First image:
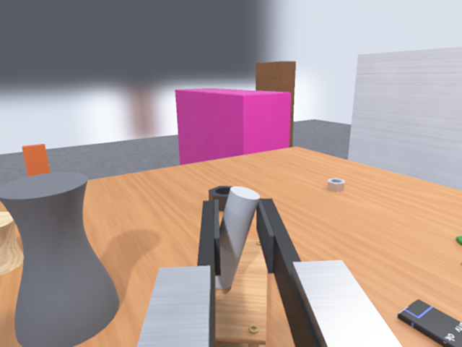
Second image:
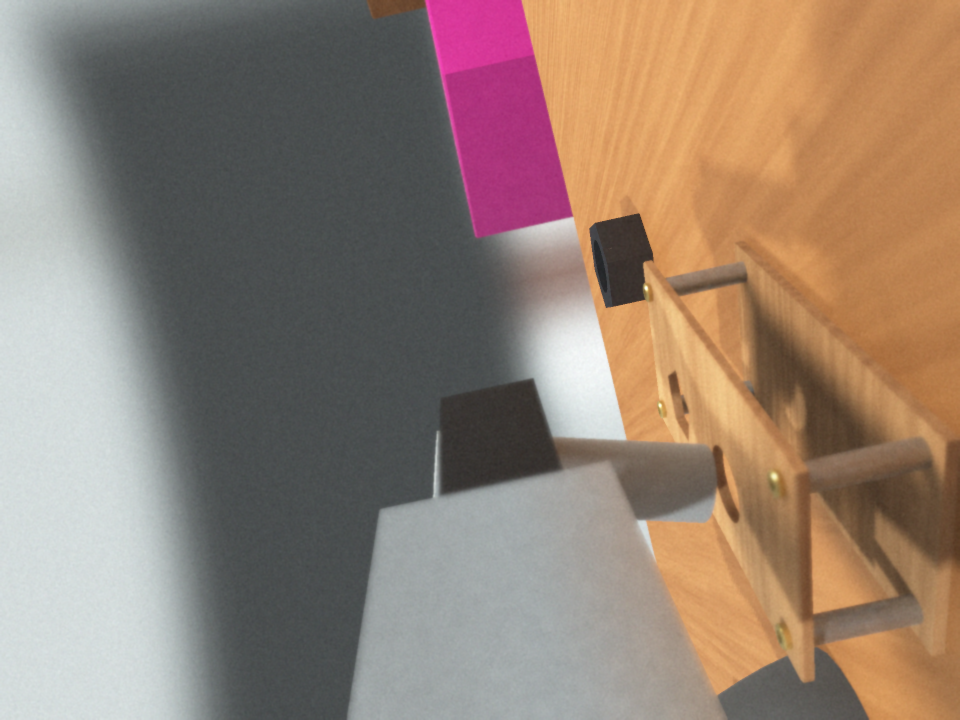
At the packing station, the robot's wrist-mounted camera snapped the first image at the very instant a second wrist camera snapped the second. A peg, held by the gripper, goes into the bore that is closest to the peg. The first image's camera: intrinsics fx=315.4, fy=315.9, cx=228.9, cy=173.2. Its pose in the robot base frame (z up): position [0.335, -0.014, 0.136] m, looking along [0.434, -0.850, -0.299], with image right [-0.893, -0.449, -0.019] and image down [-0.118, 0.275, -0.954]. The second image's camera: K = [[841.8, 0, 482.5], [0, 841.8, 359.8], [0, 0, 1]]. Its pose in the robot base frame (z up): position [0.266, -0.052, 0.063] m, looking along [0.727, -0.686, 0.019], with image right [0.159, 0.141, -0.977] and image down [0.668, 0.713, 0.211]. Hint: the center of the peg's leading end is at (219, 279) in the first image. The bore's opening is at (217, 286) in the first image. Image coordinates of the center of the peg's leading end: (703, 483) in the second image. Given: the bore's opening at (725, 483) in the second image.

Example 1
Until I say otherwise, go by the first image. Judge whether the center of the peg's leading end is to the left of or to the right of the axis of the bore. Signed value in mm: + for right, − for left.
1.0
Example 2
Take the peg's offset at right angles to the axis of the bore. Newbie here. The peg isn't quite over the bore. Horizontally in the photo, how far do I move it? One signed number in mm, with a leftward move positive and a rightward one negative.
+1.0 mm
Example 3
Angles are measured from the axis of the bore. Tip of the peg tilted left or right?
Left
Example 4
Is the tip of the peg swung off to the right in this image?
No.
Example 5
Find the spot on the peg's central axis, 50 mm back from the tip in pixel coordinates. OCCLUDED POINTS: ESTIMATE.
(243, 197)
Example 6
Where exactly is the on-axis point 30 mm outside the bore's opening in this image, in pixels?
(215, 237)
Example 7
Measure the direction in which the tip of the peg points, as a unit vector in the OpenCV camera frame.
[-0.26, 0.92, 0.28]
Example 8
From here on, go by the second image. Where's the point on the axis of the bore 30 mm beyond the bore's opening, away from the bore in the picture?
(575, 515)
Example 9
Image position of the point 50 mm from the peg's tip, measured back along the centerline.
(448, 471)
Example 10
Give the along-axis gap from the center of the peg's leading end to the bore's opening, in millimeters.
4.3 mm
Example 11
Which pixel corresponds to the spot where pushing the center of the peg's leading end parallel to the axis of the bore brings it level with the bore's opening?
(724, 478)
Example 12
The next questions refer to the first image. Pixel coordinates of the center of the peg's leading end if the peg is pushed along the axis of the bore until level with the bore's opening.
(219, 285)
